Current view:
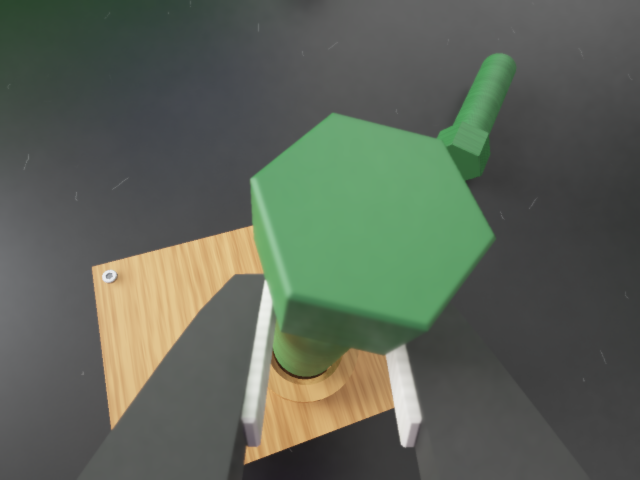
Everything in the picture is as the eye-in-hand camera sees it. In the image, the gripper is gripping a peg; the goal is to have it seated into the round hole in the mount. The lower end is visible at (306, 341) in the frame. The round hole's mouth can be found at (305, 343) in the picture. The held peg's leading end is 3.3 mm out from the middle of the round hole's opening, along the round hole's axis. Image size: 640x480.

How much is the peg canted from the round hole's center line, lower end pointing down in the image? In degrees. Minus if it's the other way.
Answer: 1
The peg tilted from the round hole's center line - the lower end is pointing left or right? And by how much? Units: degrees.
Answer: Left, 3 degrees
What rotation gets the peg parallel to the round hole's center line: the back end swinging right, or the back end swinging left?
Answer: Left
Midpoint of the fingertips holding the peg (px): (327, 284)
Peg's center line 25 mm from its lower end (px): (316, 321)
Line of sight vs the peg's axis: 12 degrees
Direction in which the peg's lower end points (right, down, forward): [-0.13, 0.42, 0.90]
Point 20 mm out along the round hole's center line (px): (309, 331)
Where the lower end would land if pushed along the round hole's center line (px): (305, 343)
